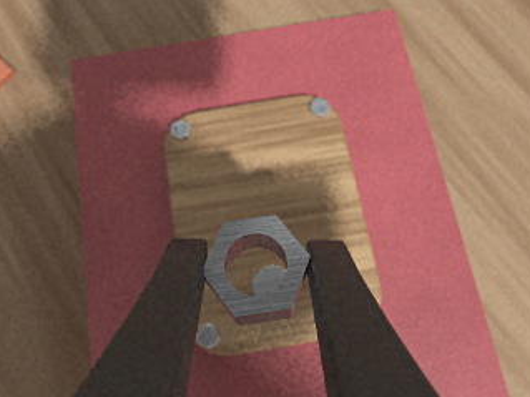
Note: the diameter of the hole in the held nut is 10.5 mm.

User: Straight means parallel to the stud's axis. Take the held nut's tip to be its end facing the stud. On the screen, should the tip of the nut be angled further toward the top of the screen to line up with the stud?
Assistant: Yes

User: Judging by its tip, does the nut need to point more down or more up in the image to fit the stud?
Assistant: up

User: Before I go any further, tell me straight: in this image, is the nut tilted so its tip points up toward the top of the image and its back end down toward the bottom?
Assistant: No

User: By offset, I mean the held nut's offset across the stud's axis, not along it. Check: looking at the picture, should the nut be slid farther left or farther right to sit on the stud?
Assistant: Farther right

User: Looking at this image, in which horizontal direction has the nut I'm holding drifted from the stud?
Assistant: To the left.

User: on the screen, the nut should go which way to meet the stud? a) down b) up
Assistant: b
